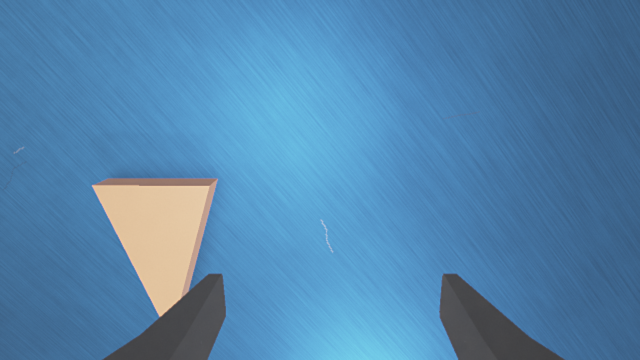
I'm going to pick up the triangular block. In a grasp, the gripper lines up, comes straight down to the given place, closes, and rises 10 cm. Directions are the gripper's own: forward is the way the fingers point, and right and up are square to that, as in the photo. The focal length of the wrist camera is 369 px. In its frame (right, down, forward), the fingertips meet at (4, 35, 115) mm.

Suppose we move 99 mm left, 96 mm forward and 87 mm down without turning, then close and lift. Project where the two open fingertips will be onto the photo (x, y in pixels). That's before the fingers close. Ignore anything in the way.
(122, 329) and (226, 329)

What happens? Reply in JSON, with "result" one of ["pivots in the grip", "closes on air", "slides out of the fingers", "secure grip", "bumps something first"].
{"result": "secure grip"}
